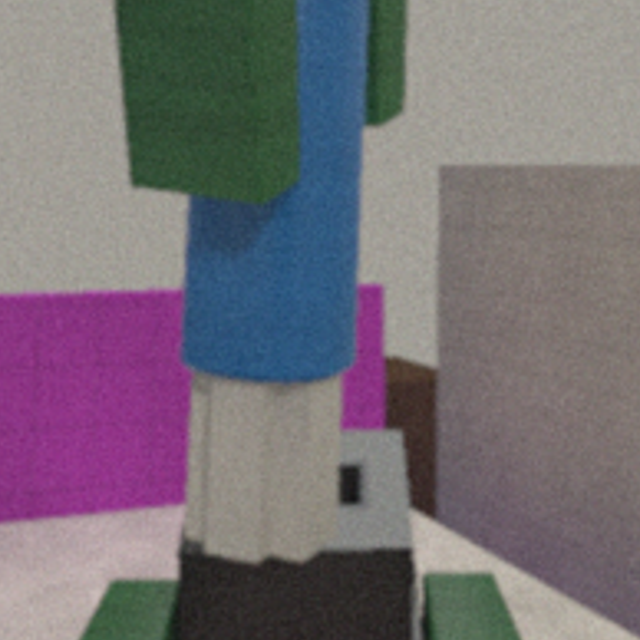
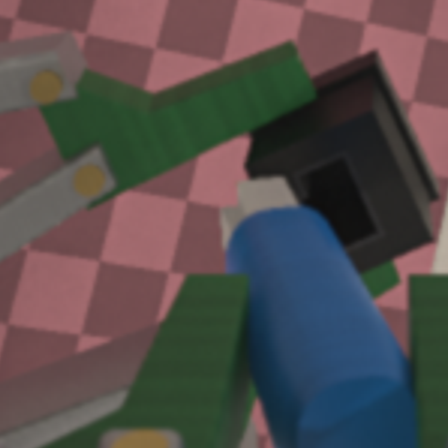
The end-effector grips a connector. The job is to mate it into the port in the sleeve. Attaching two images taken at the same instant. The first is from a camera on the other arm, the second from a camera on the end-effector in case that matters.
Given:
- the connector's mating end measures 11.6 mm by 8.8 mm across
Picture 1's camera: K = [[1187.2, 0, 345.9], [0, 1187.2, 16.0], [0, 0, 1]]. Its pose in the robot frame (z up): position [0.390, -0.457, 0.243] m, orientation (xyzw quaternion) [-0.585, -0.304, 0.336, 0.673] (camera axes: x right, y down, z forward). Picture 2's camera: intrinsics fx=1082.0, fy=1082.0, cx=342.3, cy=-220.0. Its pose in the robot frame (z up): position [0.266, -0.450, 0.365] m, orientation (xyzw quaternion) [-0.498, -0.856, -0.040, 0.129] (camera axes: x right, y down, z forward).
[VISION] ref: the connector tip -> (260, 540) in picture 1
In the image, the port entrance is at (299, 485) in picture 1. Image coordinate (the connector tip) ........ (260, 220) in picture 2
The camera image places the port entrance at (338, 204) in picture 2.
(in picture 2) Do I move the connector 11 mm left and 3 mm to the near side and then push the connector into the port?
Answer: Not yet. That move goes the wrong way. Swing the connector's tail end 14° left and 6° to the far side, pivoting on its tip. Roll it 24° counterclockwise, as seen from its tail end. Shift the connector 11 mm right and 3 mm to the near side. Then push it straight in.
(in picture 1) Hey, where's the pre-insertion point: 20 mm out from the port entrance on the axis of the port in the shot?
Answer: (294, 291)
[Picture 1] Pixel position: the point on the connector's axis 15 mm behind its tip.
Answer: (268, 365)
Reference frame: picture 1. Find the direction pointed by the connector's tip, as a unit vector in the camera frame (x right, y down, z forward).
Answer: [-0.04, 1.00, -0.09]
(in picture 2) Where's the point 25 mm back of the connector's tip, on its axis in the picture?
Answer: (294, 297)
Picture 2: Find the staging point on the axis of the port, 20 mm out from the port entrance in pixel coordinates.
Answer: (334, 273)
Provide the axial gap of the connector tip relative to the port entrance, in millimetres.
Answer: 1
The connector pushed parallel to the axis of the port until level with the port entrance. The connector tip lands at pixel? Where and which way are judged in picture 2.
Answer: (261, 215)
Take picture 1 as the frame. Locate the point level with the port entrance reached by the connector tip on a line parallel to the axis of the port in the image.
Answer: (261, 554)
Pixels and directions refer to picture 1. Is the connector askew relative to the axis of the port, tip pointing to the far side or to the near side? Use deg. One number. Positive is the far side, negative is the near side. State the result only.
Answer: -15
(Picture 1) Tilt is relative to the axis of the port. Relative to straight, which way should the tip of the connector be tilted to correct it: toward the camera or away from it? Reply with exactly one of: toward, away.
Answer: away
